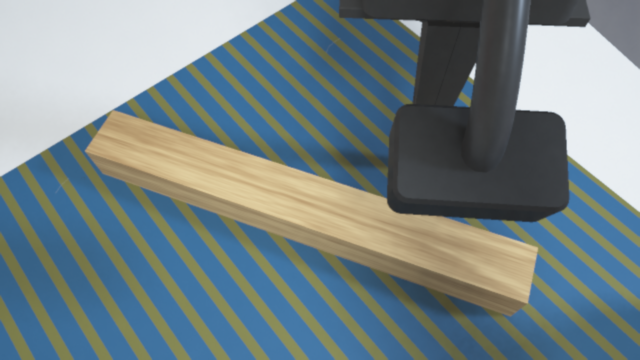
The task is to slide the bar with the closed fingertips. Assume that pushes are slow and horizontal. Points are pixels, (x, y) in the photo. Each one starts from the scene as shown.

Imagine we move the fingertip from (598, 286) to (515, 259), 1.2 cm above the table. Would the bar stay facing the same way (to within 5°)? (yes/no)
yes

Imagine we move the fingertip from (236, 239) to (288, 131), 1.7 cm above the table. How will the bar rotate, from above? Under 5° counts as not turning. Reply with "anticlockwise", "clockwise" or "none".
clockwise

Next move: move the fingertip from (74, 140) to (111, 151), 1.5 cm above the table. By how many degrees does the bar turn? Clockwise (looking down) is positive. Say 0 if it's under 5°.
0

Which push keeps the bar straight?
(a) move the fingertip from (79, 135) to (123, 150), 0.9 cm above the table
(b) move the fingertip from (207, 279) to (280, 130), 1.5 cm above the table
(a)
